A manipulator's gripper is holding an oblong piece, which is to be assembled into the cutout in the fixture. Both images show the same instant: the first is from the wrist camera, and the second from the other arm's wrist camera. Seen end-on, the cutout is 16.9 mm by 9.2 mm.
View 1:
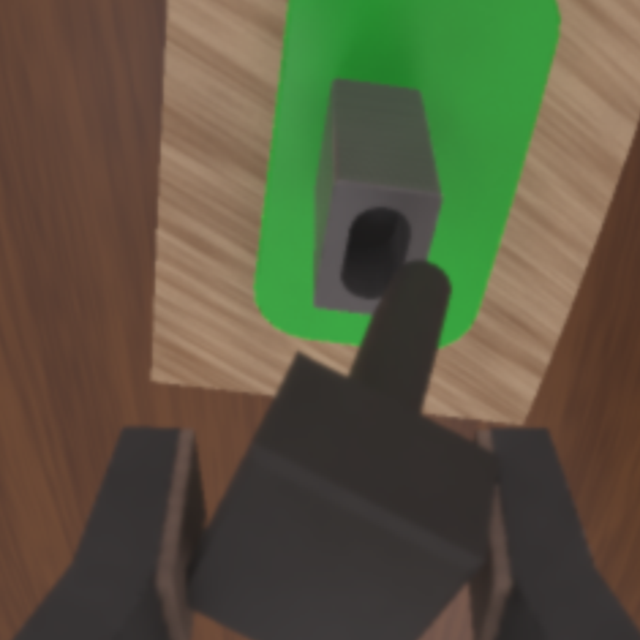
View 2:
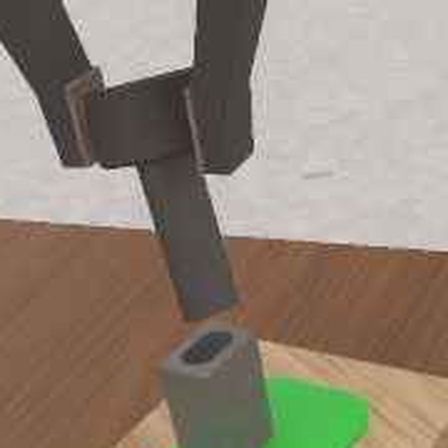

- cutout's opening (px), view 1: [375, 254]
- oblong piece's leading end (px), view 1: [409, 309]
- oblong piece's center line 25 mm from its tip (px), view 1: [377, 405]
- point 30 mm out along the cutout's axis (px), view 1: [383, 396]
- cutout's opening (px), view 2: [207, 347]
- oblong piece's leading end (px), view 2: [212, 311]
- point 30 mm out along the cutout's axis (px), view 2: [184, 242]
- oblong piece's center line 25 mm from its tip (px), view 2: [183, 213]
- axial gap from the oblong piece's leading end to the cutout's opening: 11.8 mm
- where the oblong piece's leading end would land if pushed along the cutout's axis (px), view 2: [220, 351]
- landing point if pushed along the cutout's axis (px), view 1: [404, 260]
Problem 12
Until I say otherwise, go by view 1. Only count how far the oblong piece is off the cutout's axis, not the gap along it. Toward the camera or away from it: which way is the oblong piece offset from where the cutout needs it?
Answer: Away
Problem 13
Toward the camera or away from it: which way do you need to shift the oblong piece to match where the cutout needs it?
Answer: Toward
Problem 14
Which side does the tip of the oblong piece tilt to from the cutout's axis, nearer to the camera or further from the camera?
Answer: further
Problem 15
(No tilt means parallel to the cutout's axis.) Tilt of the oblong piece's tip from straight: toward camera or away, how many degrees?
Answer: Away, 13°
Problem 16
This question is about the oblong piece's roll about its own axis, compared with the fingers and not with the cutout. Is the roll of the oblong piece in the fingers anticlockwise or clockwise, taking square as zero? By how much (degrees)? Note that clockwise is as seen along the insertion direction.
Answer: 24° clockwise
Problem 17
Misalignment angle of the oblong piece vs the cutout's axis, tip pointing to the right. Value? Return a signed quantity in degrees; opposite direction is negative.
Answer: 11
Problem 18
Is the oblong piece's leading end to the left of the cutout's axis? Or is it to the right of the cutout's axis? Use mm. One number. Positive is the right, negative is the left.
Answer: 4.2
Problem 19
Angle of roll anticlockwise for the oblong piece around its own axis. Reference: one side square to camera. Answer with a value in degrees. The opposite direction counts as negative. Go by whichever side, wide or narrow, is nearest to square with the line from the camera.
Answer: -10
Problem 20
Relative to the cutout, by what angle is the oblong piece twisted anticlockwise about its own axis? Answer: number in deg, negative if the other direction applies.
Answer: -14
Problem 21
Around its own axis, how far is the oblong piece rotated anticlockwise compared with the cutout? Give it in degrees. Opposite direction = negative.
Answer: -14
